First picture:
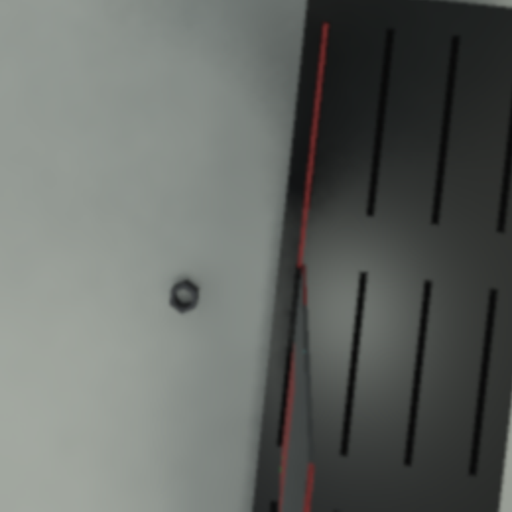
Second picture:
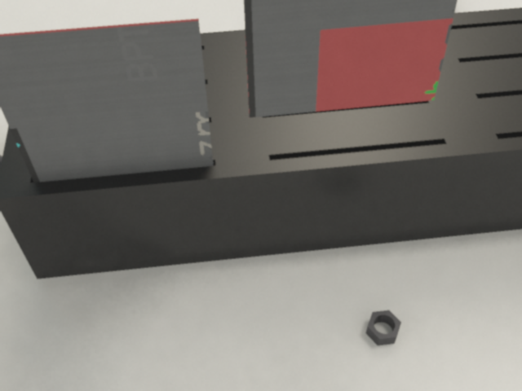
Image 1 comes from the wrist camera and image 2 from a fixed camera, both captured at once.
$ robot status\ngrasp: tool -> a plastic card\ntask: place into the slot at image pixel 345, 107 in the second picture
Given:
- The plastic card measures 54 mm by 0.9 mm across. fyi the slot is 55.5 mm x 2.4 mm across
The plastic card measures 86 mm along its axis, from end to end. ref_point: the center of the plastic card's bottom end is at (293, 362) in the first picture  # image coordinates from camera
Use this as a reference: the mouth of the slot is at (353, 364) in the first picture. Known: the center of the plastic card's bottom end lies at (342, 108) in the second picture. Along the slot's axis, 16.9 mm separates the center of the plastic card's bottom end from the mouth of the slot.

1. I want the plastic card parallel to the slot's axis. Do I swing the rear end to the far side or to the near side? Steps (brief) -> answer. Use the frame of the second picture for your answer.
Leading end at (342, 108)
30 mm back along its center line: (350, 17)
If it were straight, that would be at (353, 20)
The difference has a component of 2.8 px to the far side
At about 2.35 px/mm, that's 2.8 / 2.35 = 1.2 mm
Its rear end leans asin(1.2 / 30) = 2° that way, so its leading end points to the near side
So: near side
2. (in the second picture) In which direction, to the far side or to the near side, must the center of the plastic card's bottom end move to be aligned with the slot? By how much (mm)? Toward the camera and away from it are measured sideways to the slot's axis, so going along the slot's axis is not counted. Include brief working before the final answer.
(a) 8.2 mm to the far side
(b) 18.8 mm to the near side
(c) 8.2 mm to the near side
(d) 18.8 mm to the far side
The second picture: leading end at (342, 108), slot at (345, 107)
The first picture: leading end at (293, 362), slot at (353, 364)
Let g be the gap along the axis, d the offset away from the second picture's camera, and s the offset to the right in the second picture
s ≈ -1.1 mm
In the second picture it looks -0.2 mm out along the axis: 0.74 g + 0.68 d = -0.2
In the first picture it looks -16.2 mm across the axis (right is positive): 0.89 d - 0.46 s = -16.2
Solving: g = 17.0 mm, d = -18.8 mm
So: d
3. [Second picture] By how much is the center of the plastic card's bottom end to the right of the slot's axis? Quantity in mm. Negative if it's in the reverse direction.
-1.1
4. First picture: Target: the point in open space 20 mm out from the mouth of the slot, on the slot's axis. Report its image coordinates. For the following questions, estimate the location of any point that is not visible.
(356, 401)
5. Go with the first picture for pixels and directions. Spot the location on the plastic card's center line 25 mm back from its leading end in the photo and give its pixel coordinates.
(293, 413)
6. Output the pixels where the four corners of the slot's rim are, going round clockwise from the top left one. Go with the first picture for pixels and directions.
(359, 271), (367, 272), (347, 456), (339, 455)
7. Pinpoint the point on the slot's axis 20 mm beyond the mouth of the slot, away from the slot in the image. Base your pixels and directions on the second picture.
(352, 59)
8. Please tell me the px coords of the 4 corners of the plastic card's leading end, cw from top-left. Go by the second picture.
(253, 115), (428, 99), (429, 101), (254, 117)
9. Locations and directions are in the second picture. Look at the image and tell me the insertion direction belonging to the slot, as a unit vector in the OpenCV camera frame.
[0.01, 0.63, 0.77]
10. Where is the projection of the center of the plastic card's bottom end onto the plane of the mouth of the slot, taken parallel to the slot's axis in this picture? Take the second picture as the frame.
(337, 148)
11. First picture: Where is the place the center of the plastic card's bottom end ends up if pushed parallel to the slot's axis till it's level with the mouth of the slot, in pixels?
(296, 334)
